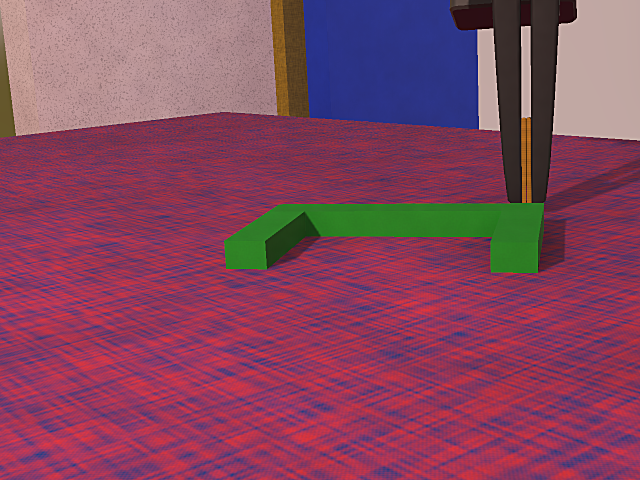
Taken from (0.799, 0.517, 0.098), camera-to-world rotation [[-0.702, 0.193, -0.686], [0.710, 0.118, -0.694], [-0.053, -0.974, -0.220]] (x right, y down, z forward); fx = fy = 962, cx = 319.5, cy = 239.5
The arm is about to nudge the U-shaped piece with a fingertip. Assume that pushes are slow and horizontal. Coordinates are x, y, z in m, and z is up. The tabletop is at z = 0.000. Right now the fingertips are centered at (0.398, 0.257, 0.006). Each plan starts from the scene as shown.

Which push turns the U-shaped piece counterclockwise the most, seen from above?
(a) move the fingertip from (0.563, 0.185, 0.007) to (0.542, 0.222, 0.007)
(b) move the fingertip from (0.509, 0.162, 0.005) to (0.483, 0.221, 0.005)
(a)

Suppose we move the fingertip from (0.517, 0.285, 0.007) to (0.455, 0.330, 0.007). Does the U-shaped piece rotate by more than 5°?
Yes.

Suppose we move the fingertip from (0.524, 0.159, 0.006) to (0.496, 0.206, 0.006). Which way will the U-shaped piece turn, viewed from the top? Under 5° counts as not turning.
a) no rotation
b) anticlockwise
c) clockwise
a

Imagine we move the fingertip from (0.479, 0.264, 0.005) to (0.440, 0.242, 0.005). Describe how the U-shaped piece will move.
It slides, and turns counterclockwise by about 10° (seen from above).

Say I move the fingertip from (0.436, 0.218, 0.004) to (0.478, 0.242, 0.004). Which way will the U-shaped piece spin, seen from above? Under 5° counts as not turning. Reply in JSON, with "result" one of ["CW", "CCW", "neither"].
{"result": "neither"}

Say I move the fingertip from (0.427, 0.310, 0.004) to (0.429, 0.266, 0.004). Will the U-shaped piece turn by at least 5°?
Yes.

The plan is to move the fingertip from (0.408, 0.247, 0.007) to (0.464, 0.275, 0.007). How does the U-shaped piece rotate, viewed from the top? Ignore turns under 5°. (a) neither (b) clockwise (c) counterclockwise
b
